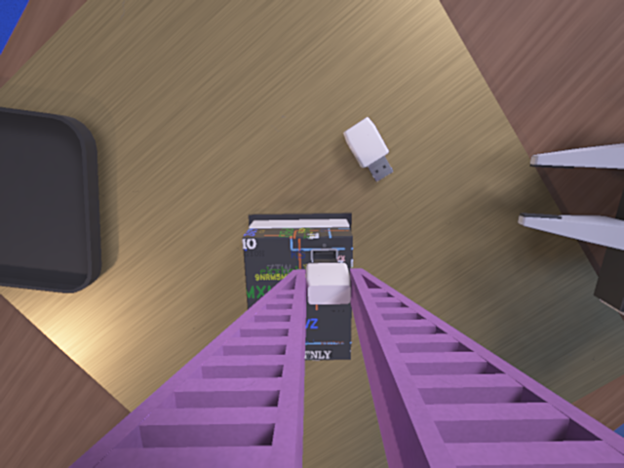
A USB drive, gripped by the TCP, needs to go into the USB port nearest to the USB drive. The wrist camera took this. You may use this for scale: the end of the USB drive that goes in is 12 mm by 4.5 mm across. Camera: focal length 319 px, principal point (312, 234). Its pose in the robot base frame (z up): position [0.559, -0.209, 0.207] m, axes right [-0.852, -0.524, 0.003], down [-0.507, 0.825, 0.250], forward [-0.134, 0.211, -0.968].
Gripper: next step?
It's lined up and straight, so slide it straight in.
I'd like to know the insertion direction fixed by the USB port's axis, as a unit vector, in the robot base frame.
[0.00, 0.00, -1.00]
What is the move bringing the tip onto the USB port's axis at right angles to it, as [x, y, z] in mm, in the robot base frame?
[-0.1, 0.0, 0.0]
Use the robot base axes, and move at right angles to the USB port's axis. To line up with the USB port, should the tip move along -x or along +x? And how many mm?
-x, 0.1 mm
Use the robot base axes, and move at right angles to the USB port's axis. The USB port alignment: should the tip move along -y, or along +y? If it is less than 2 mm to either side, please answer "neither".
neither
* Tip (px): (325, 263)
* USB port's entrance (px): (324, 255)
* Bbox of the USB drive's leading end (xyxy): [313, 258, 337, 267]
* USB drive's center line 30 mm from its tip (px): (328, 288)
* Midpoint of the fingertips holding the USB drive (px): (327, 284)
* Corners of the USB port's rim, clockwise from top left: (312, 250), (336, 250), (336, 259), (312, 259)
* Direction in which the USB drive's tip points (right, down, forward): [0.00, -0.24, 0.97]
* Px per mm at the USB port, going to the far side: 1.8
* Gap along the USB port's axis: 13.4 mm
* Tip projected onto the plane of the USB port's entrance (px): (324, 254)
